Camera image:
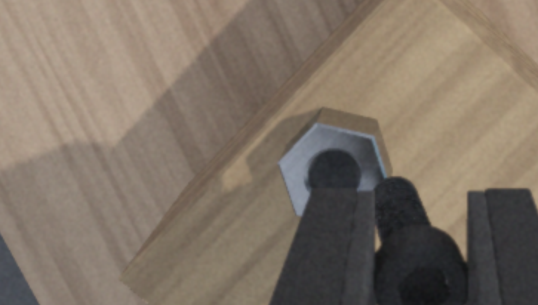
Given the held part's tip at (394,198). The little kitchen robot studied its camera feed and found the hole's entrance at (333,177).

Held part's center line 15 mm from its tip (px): (408,242)
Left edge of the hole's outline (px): (307,172)
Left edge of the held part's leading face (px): (370,195)
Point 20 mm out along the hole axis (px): (317,234)
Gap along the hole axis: 3 mm
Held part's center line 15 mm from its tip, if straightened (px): (390,243)
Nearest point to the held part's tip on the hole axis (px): (331,184)
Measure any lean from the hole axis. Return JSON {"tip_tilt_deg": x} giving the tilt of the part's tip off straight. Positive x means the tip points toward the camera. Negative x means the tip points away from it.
{"tip_tilt_deg": -2}
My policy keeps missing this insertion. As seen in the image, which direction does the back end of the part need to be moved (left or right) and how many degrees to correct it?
Left, 10 degrees
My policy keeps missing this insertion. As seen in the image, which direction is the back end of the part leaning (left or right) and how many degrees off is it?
Right, 10 degrees
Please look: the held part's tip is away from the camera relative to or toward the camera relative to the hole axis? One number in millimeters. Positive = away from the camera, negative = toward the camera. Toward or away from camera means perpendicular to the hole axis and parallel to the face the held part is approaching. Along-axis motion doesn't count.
0
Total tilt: 10 degrees
